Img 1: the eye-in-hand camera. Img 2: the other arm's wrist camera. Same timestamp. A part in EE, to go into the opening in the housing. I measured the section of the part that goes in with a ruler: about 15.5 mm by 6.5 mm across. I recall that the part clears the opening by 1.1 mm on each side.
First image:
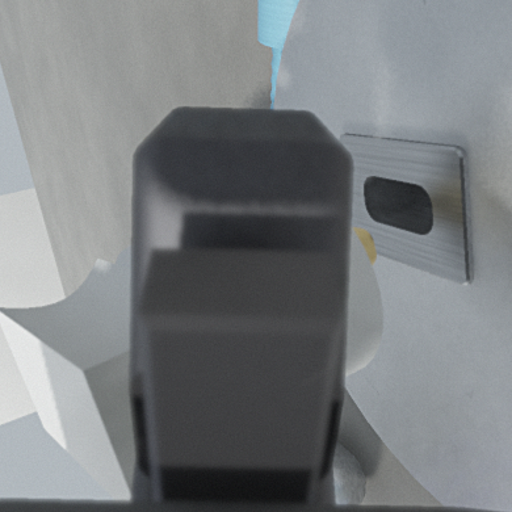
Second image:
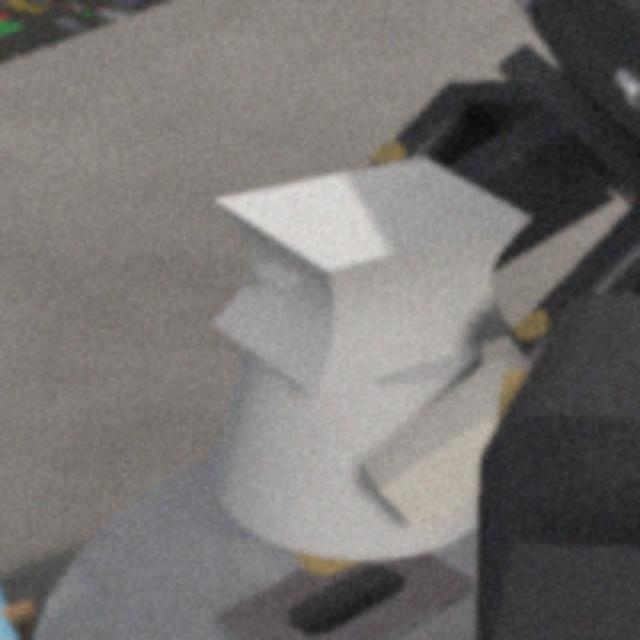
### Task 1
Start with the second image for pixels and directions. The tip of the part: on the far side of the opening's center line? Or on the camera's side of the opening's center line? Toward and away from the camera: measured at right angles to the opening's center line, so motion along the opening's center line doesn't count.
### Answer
Camera's side
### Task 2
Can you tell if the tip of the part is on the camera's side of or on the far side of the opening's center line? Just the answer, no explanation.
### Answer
Camera's side
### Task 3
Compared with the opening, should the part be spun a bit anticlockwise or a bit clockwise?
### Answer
clockwise
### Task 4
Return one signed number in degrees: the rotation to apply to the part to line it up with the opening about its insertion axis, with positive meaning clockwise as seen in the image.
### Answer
2
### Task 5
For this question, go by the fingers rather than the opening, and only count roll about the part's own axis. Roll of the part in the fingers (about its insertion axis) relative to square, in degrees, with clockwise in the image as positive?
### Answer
-23°
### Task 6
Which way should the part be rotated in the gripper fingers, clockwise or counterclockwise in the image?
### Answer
Clockwise
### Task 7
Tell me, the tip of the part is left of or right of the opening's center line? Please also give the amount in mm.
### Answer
Right, 1.3 mm
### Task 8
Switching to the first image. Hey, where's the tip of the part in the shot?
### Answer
(342, 241)
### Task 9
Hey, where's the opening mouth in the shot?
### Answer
(396, 204)
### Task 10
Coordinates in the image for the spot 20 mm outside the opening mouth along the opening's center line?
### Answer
(297, 235)
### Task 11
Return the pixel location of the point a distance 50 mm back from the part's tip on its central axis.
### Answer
(67, 400)
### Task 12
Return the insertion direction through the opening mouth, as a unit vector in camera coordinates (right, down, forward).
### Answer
[0.87, -0.26, 0.42]
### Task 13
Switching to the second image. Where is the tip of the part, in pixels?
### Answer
(348, 549)
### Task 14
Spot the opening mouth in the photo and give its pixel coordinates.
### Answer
(346, 599)
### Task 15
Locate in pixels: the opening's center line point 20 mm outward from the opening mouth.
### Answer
(327, 484)
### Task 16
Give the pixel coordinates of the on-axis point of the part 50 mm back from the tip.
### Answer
(378, 217)
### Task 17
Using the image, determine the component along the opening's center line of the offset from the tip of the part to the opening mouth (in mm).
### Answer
11.2 mm
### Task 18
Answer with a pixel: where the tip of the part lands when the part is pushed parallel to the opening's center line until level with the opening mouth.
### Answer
(358, 613)
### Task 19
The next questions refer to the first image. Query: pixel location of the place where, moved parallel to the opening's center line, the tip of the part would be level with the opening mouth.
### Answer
(395, 224)
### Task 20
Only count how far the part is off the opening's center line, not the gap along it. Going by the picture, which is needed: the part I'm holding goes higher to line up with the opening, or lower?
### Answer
higher
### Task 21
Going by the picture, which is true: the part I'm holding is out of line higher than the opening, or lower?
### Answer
lower
